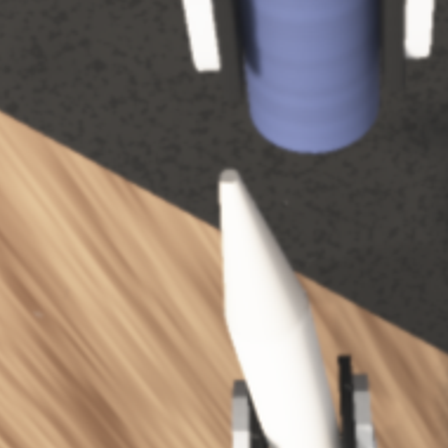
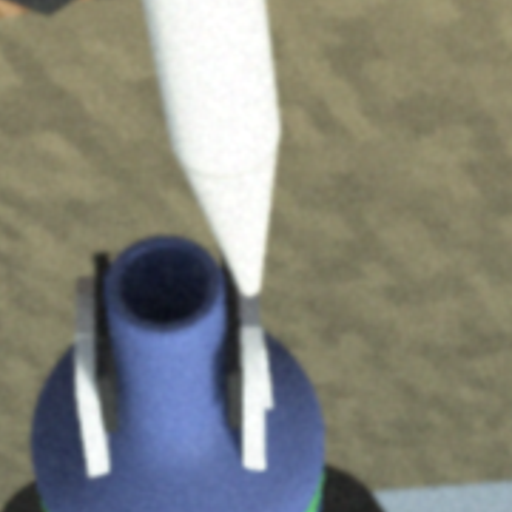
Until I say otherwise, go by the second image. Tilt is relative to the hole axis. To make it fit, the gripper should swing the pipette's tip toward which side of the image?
Left
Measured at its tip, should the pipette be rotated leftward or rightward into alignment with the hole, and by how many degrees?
Leftward, 5°
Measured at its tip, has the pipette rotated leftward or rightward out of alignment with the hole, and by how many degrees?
Rightward, 5°
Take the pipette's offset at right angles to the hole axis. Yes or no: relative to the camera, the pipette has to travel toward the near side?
No
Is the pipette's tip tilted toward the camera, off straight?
Yes.
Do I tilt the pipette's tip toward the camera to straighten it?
No.
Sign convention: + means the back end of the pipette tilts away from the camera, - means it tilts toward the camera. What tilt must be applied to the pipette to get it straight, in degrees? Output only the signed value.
-3
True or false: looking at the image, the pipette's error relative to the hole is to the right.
True
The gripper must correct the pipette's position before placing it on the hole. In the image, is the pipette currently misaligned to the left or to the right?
To the right
